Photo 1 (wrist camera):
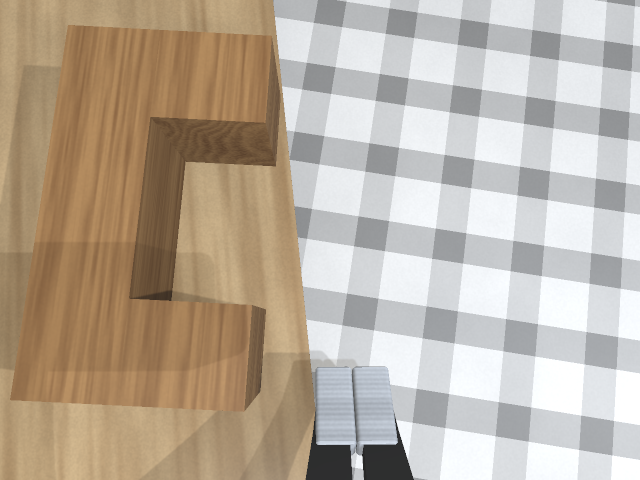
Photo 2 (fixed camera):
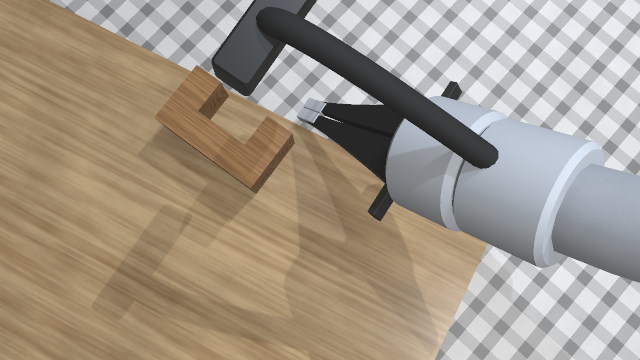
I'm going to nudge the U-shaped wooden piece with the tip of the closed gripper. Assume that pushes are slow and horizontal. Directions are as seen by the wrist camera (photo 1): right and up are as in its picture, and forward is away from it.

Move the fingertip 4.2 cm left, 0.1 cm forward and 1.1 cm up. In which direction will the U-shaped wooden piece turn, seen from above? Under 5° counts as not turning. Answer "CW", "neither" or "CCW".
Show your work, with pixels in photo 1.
The push goes from (351, 373) to (195, 331).
In photo 1, it goes mostly left.
The center of mass is at (154, 219).
The push's line passes below the center of mass.
Pushing left, below the center of mass, turns it clockwise.
Answer: CW

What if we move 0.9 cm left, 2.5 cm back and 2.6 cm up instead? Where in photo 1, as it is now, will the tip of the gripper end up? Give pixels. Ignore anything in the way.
(317, 284)

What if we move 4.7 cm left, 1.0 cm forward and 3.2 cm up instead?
(185, 253)

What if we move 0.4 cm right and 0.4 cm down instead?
(364, 389)

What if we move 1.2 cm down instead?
(351, 417)

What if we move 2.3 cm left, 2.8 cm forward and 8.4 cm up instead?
(273, 91)

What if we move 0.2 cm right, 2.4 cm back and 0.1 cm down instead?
(367, 408)
